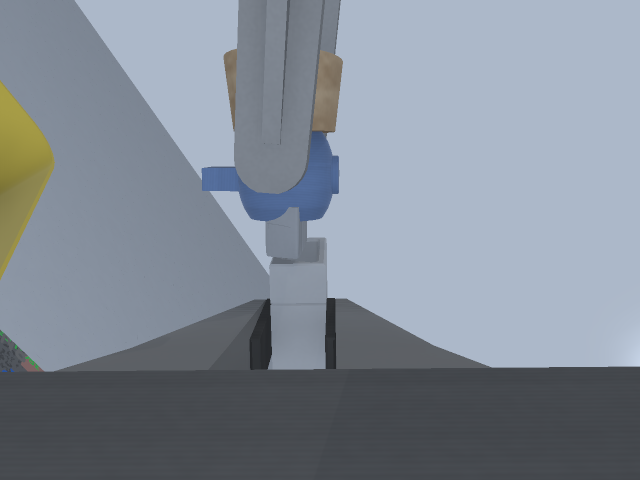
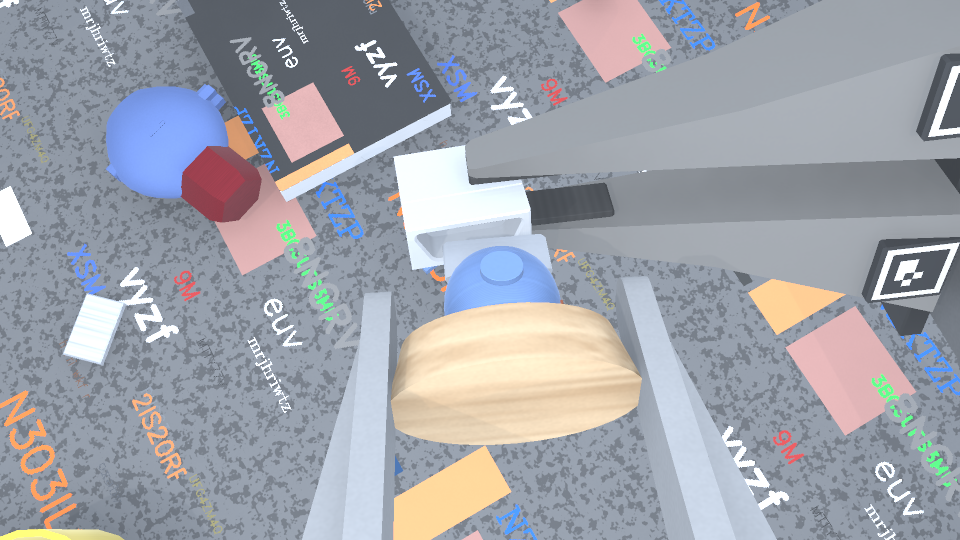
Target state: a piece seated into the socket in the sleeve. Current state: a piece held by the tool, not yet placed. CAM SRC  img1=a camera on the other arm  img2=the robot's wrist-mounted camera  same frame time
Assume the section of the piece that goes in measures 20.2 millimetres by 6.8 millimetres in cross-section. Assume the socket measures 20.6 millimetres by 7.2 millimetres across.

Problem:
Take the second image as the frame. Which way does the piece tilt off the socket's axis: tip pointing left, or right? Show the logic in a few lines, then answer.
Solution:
Tip at x=493, y=249
30 mm back along its center line: x=511, y=366
If it were straight, that would be at x=524, y=366
The difference has a component of 12.5 px left
At about 5.76 px/mm, that's 12.5 / 5.76 = 2.2 mm
Its tail end leans asin(2.2 / 30) = 4° that way, so its tip points right
Final answer: right
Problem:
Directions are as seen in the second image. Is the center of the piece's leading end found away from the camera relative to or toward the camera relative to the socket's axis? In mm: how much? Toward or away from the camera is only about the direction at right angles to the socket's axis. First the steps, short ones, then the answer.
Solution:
The second image: tip at x=493, y=249, socket at x=470, y=241
The first image: tip at x=286, y=250, socket at x=300, y=249
Let g be the gap along the axis, d the offset away from the second image's camera, and s the offset to the right in the second image
s ≈ 4.0 mm
In the second image it looks 2.7 mm out along the axis: 0.69 g + 0.73 d - 0.01 s = 2.7
In the first image it looks -0.1 mm out along the axis: 0.97 g - 0.01 d - 0.23 s = -0.1
Solving: g = 0.9 mm, d = 2.9 mm
Final answer: away, 2.9 mm
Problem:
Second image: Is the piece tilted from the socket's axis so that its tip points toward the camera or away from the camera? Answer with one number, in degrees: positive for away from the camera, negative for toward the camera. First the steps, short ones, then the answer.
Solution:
If it were straight, the piece would be seen about 44° from end-on
It's seen about 43° from end-on
Its tail end leans 44 - 43 = 1° toward the camera, so its tip points away from the camera
Final answer: 1
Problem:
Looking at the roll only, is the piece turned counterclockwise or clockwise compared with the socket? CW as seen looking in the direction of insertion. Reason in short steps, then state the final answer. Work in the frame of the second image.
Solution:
Across its tip, its midline runs from x=446, y=253 to x=541, y=245
Matched to the socket, that would run from x=446, y=255 to x=541, y=244
So it's rolled about 2° clockwise
Final answer: clockwise
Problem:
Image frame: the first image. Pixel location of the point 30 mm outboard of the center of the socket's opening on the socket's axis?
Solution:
x=297, y=105
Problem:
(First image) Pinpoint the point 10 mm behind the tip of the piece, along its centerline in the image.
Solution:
x=286, y=202
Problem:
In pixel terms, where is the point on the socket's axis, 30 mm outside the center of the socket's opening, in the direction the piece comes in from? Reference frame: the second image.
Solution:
x=498, y=357
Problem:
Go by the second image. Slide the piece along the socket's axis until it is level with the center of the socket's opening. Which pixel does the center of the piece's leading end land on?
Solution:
x=493, y=247
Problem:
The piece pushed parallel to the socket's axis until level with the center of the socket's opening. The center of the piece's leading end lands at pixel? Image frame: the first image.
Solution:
x=286, y=254
